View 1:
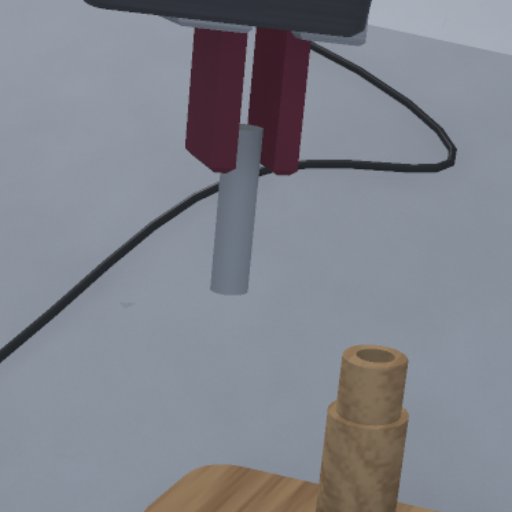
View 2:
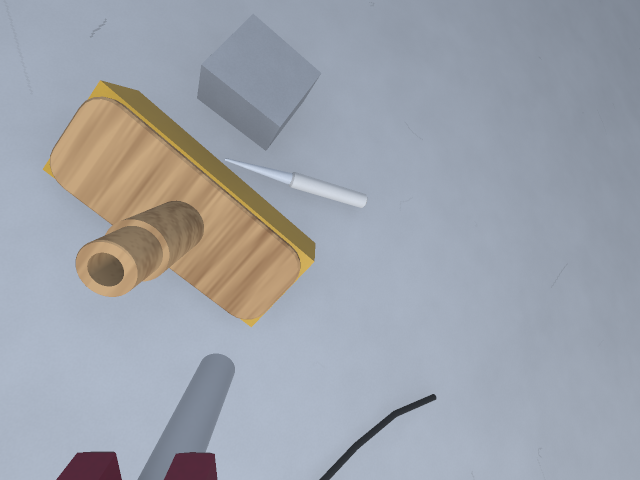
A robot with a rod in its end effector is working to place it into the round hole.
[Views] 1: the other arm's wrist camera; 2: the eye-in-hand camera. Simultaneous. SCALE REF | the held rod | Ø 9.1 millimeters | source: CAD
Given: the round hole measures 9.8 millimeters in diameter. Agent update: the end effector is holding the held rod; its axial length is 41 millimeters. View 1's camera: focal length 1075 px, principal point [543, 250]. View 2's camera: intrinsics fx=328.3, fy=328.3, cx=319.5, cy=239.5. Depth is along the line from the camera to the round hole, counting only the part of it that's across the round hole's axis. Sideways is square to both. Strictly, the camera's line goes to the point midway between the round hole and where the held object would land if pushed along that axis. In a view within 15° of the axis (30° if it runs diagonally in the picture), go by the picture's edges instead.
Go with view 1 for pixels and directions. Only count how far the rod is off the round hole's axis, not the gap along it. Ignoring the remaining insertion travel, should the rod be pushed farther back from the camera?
No.

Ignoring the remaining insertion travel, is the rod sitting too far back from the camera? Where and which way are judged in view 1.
Yes.

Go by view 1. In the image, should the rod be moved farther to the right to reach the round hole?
Yes

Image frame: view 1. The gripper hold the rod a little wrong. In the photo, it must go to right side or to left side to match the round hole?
Right side

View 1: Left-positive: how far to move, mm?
-37.5 mm
